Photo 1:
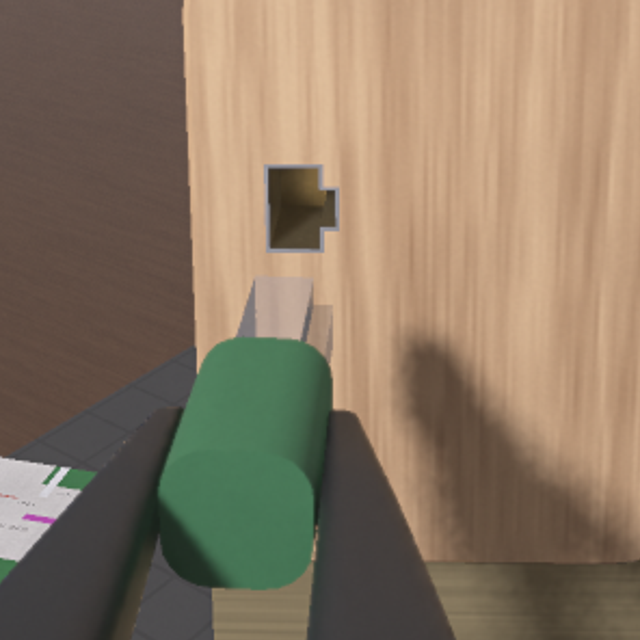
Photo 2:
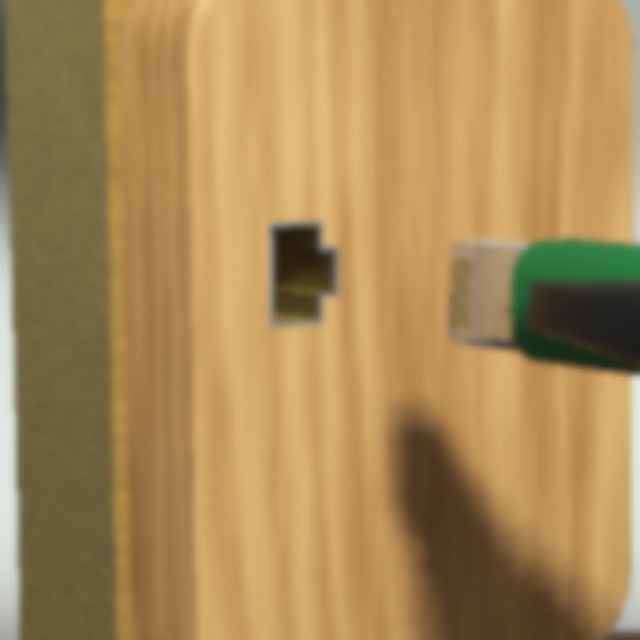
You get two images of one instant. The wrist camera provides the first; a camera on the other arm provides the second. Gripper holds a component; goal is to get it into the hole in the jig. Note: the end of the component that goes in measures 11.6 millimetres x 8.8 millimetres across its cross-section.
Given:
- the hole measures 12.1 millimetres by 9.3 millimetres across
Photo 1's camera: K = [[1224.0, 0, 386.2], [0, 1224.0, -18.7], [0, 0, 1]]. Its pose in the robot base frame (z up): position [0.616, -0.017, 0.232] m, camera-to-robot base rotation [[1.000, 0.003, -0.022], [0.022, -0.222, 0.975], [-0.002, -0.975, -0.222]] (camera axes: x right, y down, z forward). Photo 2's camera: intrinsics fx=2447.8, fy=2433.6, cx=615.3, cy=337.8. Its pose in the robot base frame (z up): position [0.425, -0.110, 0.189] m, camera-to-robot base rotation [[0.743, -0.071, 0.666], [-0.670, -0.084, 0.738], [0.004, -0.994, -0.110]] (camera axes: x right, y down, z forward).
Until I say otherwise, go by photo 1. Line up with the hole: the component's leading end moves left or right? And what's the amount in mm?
2.0 mm left

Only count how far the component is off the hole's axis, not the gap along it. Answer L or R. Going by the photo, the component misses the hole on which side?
R

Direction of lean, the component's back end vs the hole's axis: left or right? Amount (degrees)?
1° left

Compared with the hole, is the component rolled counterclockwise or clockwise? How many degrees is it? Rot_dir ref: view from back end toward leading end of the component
1° clockwise

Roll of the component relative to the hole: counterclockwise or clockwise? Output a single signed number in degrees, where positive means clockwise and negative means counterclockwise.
1

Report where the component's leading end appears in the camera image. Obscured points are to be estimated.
(285, 322)

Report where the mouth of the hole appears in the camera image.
(294, 208)

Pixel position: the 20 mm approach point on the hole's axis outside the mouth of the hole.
(278, 274)

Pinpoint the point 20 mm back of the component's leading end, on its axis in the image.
(260, 423)

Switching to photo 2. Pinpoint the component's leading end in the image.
(471, 290)

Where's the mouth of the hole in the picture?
(296, 274)

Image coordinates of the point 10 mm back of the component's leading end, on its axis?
(526, 296)

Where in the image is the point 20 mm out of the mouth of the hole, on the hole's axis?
(393, 284)

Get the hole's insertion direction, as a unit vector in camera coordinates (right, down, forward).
[-0.67, -0.08, 0.74]

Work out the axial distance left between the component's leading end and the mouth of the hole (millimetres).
32.2

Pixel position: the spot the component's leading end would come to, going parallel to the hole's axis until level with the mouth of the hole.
(309, 272)

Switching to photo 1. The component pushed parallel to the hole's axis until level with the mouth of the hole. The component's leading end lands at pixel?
(308, 208)
